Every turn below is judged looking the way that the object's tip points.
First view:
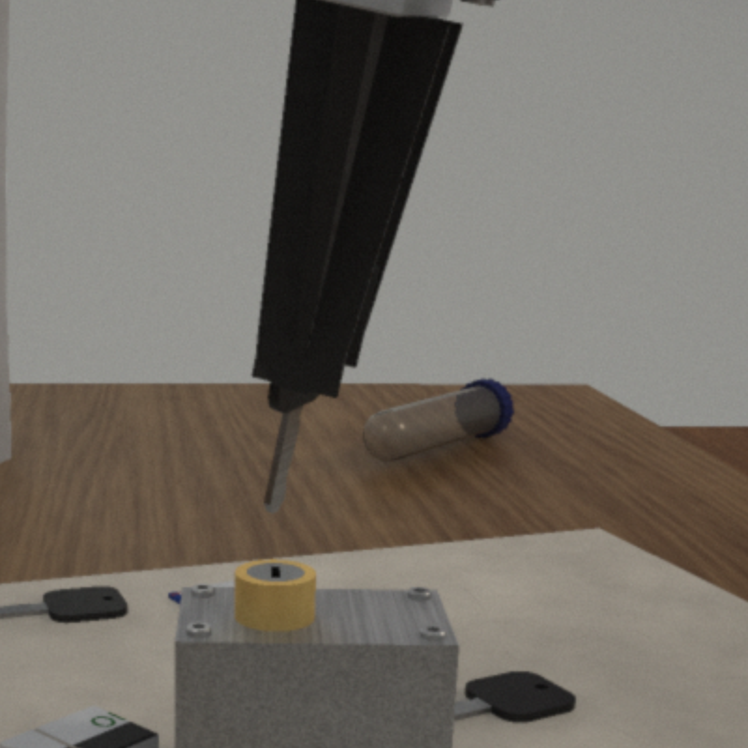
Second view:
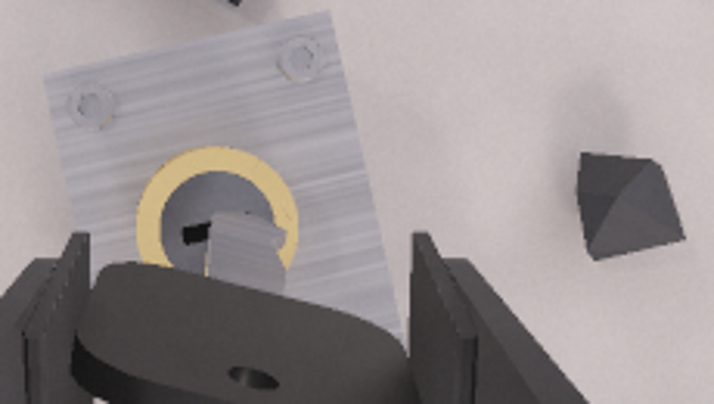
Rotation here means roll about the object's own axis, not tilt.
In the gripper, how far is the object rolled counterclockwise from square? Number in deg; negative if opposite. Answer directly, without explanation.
-15

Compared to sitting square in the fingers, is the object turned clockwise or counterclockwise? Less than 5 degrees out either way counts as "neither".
clockwise
